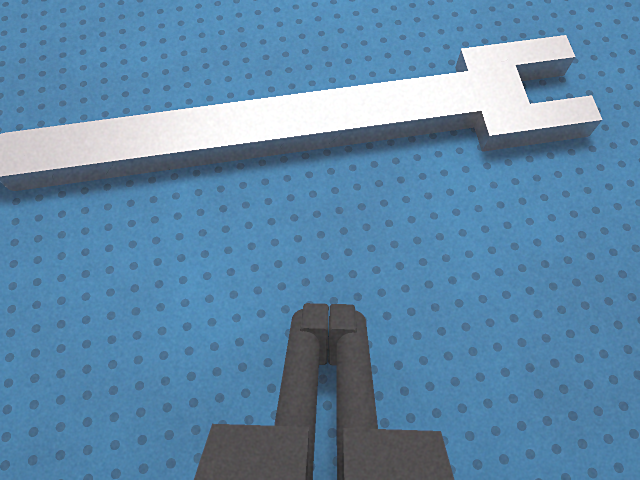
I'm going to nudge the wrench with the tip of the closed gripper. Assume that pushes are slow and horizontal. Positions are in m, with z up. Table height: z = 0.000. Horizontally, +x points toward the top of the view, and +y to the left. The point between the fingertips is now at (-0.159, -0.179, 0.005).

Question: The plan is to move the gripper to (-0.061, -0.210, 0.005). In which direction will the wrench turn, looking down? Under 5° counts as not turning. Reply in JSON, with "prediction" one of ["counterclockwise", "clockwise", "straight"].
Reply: {"prediction": "counterclockwise"}

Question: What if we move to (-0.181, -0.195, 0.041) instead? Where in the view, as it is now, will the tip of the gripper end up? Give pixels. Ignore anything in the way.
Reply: (395, 372)
